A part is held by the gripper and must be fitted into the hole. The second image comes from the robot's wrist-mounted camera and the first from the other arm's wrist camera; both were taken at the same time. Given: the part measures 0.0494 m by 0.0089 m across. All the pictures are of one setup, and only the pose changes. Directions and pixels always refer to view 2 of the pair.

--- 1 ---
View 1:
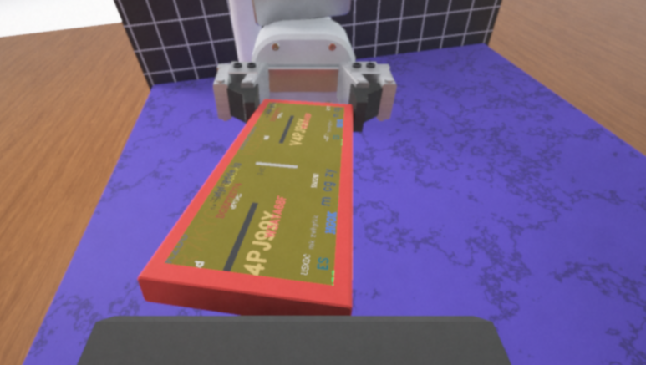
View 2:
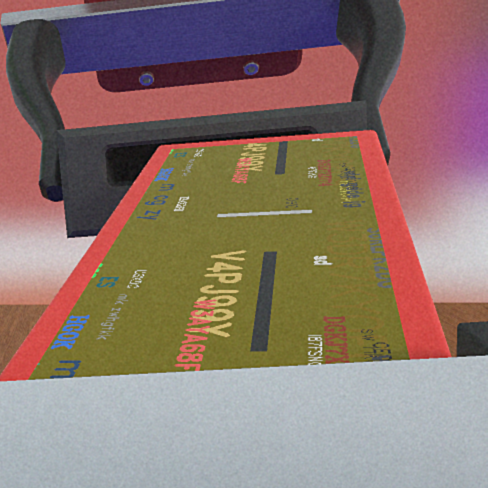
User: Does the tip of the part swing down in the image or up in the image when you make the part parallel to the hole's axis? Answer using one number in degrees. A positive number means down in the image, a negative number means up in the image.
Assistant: 12
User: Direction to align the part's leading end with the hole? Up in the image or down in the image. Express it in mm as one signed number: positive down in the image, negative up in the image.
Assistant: 0.8
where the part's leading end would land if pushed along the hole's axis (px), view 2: (261, 155)
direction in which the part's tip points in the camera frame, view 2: [0.24, -0.41, 0.88]

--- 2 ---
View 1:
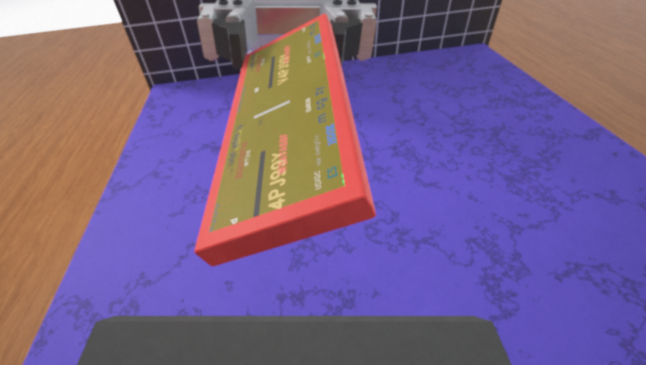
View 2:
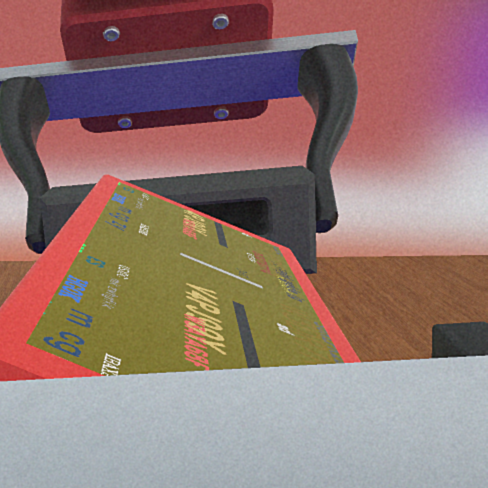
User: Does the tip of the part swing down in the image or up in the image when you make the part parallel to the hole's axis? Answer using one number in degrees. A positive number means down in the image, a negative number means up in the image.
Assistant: 0
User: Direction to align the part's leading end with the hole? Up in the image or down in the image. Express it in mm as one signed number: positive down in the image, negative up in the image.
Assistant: 3.5
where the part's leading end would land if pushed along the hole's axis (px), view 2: (190, 212)
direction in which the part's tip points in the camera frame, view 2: [0.11, -0.27, 0.96]

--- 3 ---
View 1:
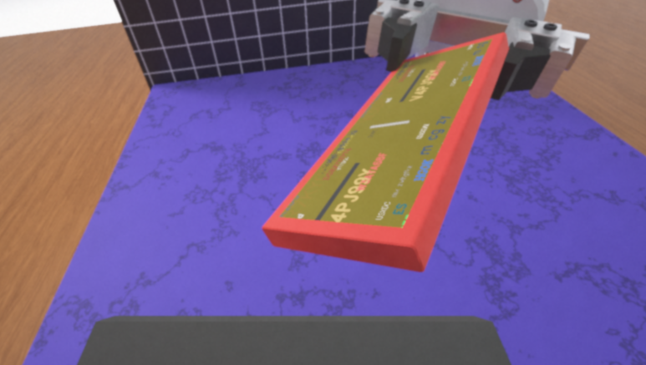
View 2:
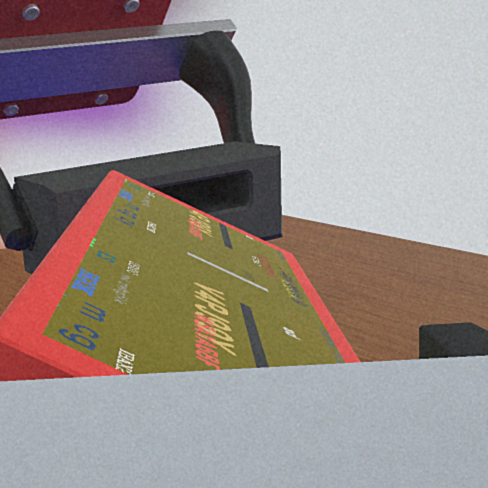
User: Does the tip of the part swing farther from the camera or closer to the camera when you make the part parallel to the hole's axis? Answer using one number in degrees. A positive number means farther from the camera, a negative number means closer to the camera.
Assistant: -31
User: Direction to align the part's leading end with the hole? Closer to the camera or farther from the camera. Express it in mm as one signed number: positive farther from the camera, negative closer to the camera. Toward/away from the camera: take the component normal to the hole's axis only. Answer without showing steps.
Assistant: 7.4
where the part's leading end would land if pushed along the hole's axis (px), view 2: (148, 214)
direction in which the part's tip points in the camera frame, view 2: [0.11, -0.27, 0.96]

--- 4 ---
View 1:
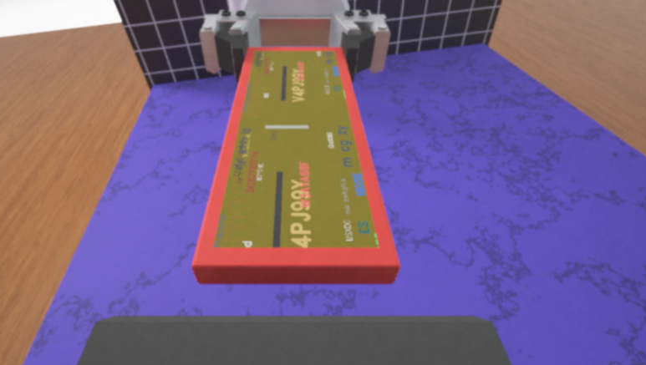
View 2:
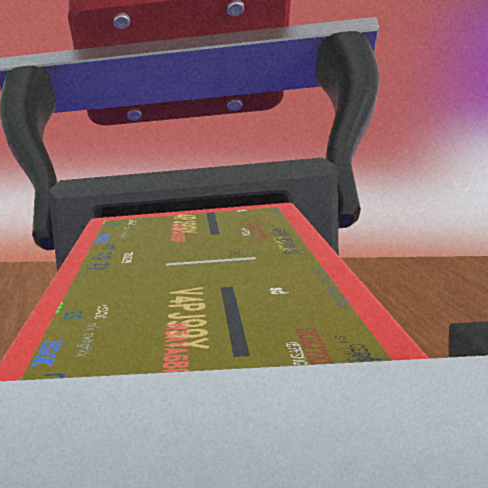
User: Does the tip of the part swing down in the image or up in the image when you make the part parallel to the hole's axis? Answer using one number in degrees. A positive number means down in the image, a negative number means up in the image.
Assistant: 0
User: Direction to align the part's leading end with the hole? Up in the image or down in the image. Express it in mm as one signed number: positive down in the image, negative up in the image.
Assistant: 0.0
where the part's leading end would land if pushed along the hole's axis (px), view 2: (190, 219)
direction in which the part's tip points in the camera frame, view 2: [0.11, -0.27, 0.96]

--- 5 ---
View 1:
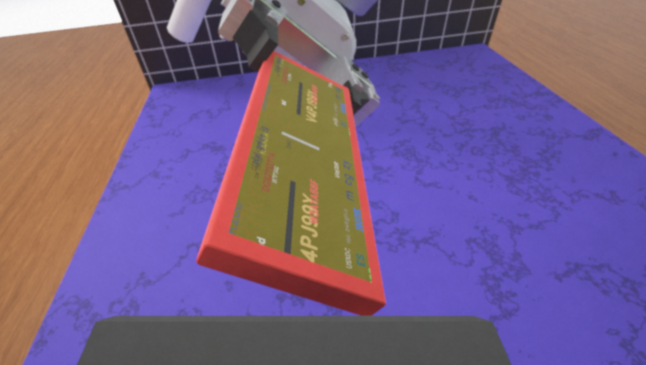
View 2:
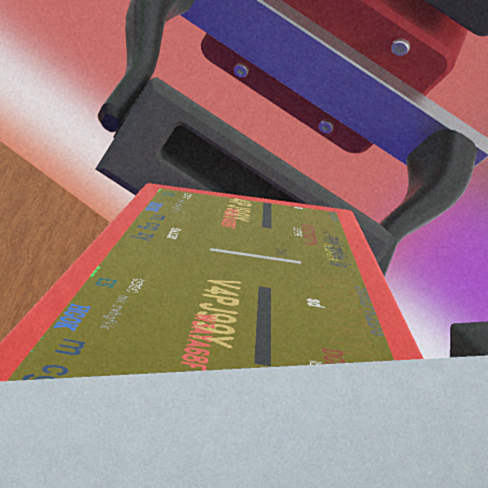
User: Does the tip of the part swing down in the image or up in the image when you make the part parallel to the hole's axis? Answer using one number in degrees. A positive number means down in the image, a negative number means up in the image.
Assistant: 1
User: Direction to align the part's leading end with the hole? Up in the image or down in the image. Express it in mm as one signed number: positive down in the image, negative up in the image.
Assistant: -3.1
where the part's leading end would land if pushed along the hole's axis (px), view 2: (242, 205)
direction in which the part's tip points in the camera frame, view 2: [0.22, -0.30, 0.93]
